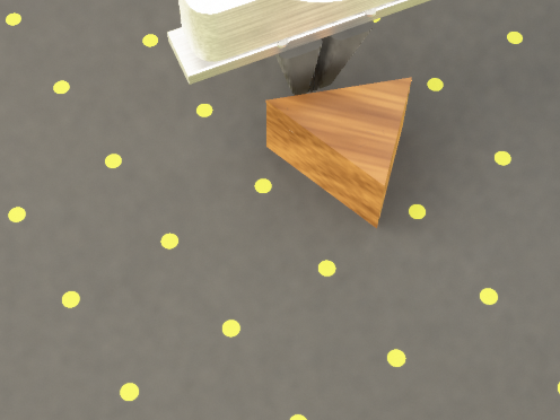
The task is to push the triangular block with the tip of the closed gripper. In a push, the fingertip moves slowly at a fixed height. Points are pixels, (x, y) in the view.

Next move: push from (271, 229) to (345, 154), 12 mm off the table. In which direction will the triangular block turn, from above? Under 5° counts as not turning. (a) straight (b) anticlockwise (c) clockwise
a
